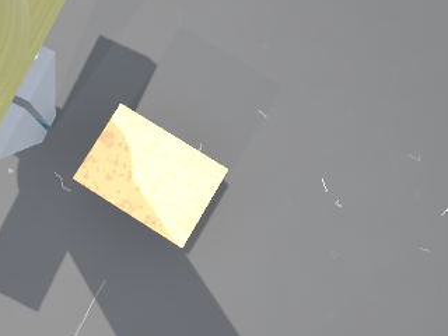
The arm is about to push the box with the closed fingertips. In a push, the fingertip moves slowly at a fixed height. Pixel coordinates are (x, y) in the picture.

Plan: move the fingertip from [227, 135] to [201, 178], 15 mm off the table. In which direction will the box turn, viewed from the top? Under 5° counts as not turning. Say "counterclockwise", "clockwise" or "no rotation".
clockwise

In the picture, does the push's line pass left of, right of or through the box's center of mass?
Right of it

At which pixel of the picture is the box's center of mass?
[150, 176]

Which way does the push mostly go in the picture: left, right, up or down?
down
